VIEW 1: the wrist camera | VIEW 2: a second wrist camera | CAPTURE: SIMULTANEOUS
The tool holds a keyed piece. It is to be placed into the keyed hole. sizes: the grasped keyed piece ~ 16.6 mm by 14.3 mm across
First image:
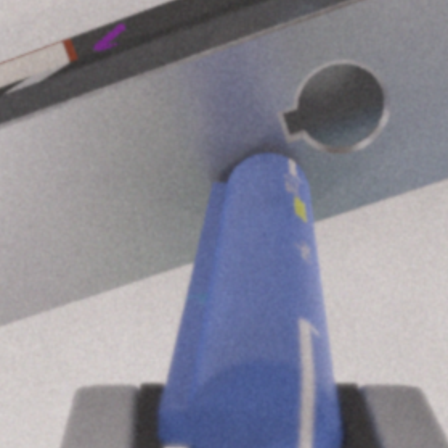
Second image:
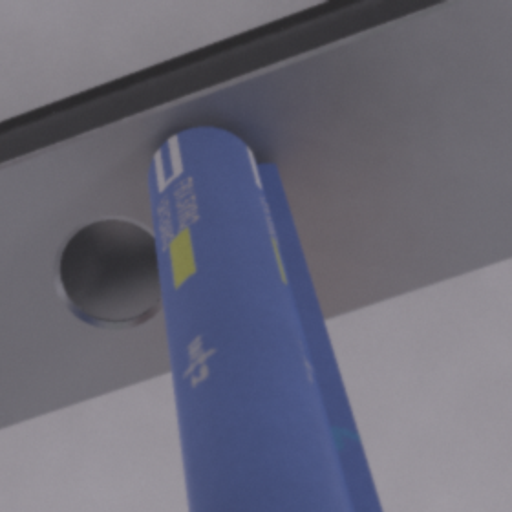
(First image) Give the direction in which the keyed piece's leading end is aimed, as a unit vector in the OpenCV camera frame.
[0.09, -0.29, 0.95]
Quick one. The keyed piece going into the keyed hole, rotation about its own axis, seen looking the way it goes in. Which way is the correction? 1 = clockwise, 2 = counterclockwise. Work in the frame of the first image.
2
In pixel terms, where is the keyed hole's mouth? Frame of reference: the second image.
(113, 273)
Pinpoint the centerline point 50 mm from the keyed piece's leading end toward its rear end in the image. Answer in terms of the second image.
(243, 379)
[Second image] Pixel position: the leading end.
(202, 175)
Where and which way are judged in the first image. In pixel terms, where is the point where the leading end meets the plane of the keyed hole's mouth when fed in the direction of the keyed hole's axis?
(266, 187)
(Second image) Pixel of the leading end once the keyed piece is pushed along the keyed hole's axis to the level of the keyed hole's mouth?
(202, 170)
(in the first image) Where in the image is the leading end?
(267, 193)
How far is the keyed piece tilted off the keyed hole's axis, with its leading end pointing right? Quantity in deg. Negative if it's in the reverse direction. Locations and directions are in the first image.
2
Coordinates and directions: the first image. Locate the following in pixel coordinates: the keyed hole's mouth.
(341, 107)
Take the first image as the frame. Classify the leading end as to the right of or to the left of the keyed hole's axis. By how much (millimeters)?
left, 16.2 mm
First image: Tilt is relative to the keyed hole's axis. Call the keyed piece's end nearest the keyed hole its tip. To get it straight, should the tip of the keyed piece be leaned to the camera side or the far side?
Lean it 10° to the camera side.
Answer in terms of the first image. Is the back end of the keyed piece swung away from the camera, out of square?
No
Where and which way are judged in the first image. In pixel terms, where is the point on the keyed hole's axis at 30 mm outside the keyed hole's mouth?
(369, 169)
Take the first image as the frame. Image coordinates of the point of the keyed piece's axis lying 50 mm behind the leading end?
(265, 280)
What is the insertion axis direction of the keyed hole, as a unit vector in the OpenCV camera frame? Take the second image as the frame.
[0.00, -0.43, 0.90]
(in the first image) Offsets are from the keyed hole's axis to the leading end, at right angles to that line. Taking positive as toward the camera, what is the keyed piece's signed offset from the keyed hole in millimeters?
-9.5 mm
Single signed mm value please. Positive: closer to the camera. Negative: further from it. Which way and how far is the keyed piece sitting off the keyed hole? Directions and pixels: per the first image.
-9.5
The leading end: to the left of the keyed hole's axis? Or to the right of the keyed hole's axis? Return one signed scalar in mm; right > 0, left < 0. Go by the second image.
10.4
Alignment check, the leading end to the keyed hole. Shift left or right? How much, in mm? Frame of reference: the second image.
left, 10.4 mm
